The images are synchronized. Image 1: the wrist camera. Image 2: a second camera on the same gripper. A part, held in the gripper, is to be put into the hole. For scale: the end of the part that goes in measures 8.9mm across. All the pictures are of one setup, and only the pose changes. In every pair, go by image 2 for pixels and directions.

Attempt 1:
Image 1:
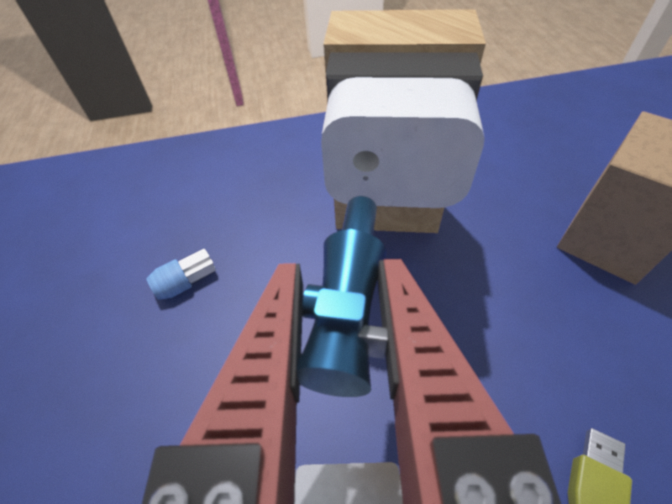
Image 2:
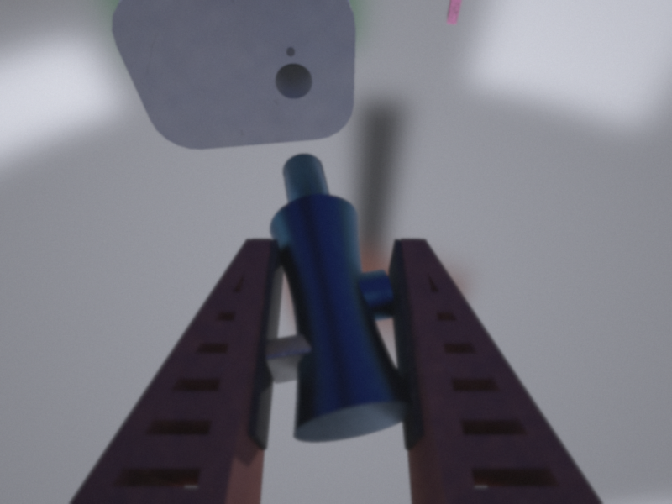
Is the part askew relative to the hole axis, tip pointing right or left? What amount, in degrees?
Left, 4°

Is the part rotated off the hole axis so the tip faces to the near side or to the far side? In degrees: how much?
0°
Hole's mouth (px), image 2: (293, 81)

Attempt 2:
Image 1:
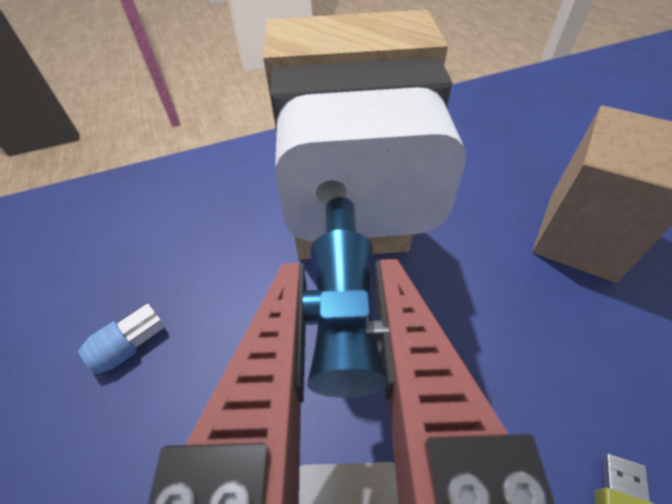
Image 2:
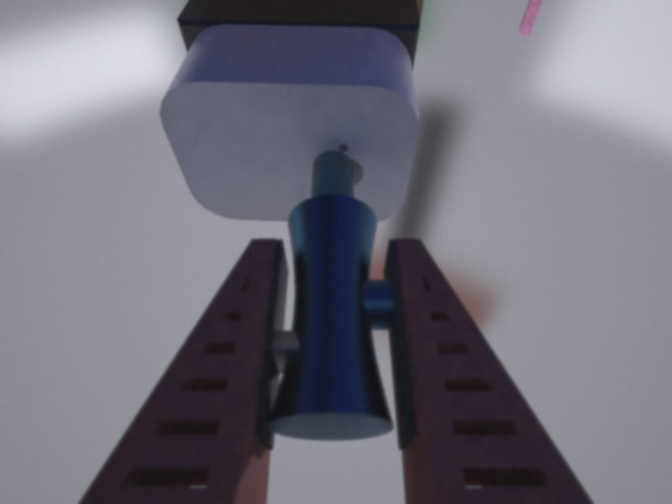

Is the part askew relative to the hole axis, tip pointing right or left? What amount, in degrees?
Left, 3°

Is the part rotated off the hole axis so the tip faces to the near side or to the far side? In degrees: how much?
0°
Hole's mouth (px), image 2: (343, 173)

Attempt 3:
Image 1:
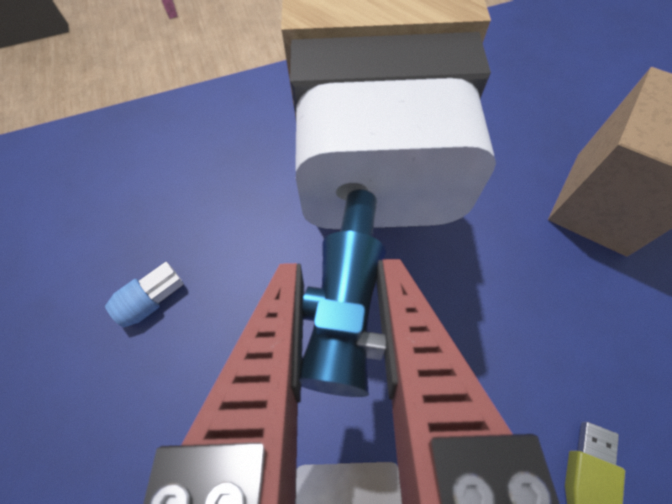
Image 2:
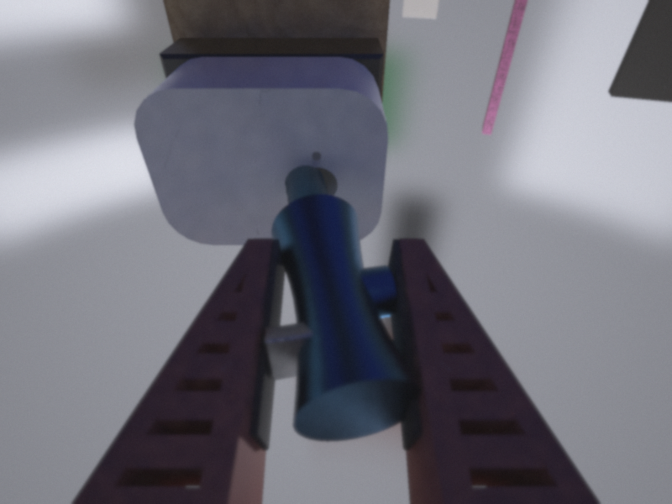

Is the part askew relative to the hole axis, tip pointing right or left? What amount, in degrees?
Left, 11°

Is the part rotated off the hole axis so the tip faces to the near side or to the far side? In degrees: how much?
Near side, 2°
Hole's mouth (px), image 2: (317, 185)
